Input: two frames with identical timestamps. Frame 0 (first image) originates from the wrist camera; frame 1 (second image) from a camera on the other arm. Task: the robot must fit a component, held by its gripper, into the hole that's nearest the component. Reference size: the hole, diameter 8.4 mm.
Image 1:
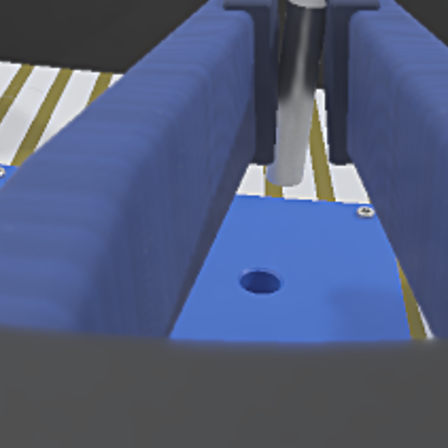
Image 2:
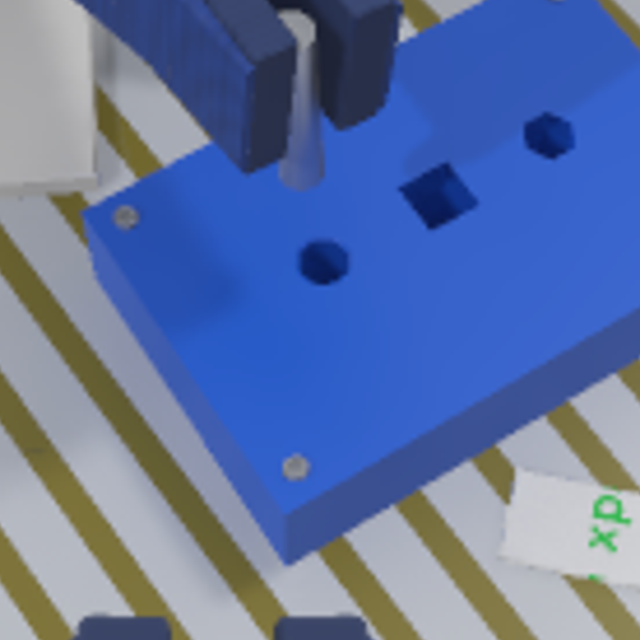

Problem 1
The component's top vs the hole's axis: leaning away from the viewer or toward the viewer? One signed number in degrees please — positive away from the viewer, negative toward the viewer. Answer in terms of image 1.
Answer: -1

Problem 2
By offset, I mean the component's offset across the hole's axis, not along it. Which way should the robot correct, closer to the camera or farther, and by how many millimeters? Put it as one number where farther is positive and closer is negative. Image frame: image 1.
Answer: +2.2 mm

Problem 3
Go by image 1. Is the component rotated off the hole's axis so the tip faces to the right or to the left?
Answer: Left
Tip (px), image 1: (283, 176)
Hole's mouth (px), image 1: (260, 280)
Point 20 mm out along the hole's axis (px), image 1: (268, 198)
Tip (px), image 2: (301, 170)
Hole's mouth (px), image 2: (323, 259)
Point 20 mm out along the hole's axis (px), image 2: (323, 196)
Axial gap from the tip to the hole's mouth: 26.5 mm
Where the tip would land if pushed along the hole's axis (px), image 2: (303, 256)
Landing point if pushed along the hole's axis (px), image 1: (272, 287)
